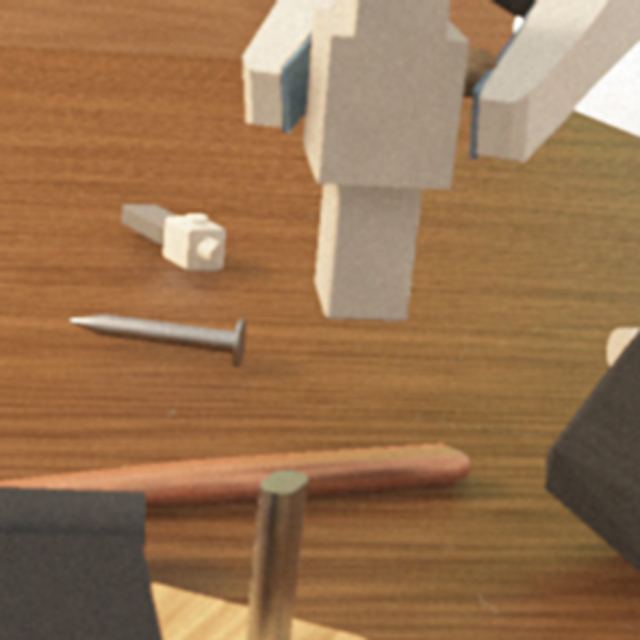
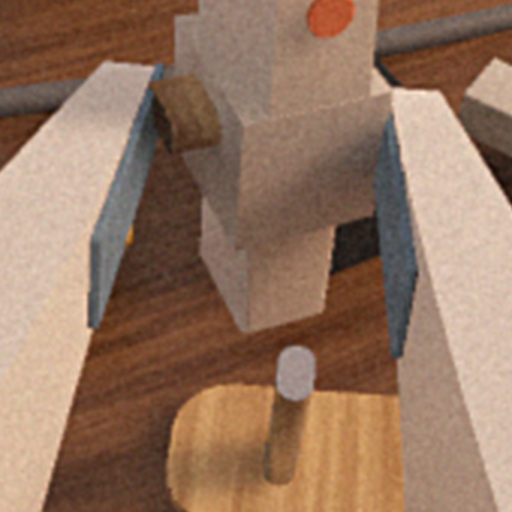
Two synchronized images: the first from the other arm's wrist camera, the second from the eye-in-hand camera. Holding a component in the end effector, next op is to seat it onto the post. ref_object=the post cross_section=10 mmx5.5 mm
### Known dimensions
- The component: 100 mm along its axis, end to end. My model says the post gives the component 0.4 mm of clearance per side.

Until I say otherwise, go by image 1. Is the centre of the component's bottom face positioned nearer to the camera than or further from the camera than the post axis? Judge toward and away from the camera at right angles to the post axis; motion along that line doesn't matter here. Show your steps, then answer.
Image 1: leading end at [359, 301], post at [284, 481]
Image 2: leading end at [260, 282], post at [296, 372]
Let g be the gap along the axis, d the offset away from image 1's camera, and s the offset to the right in image 1
s ≈ 8.1 mm
In image 1 it looks 26.2 mm out along the axis: 0.94 g + 0.35 d - 0.01 s = 26.2
In image 2 it looks 11.0 mm out along the axis: 0.55 g - 0.76 d - 0.33 s = 11.0
Solving: g = 27.3 mm, d = 1.8 mm
Answer: further

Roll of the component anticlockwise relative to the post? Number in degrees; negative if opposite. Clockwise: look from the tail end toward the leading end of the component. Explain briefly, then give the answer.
Across its leading end, its midline runs from [320, 300] to [399, 303]
Matched to the post, that would run from [322, 294] to [397, 309]
So it's rolled about 26° anticlockwise
Answer: 26

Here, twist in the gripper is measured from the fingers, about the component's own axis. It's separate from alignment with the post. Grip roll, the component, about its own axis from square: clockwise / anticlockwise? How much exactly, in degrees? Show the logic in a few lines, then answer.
Across its leading end, its midline runs from [320, 300] to [399, 303]
Square in the fingers, that would run from [322, 294] to [397, 309]
So it's rolled about 27° anticlockwise
Answer: anticlockwise, 27°

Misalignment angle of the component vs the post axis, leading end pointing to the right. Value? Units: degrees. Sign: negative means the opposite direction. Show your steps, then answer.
Leading end at [359, 301]
30 mm back along its center line: [382, 80]
If it were straight, that would be at [385, 77]
The difference has a component of 3.2 px to the left
At about 7.62 px/mm, that's 3.2 / 7.62 = 0.4 mm
Its tail end leans asin(0.4 / 30) = 1° that way, so its leading end points to the right
Answer: 1

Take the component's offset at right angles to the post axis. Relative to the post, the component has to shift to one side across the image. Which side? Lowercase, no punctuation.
left

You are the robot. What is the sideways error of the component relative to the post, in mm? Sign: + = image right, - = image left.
+8.1 mm

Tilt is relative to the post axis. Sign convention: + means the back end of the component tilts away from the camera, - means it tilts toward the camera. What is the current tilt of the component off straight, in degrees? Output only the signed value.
-5

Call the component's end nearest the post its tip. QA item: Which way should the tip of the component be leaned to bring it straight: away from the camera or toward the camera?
The tip should be leaned 5° toward the camera.
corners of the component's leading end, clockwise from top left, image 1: [314, 282], [391, 285], [407, 322], [325, 319]
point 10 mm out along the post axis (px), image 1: [290, 417]
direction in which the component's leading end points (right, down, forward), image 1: [-0.05, 0.85, 0.52]
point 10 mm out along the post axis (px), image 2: [302, 335]
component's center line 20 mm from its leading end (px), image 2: [270, 169]
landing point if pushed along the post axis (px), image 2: [247, 391]
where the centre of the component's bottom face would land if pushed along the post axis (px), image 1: [338, 482]
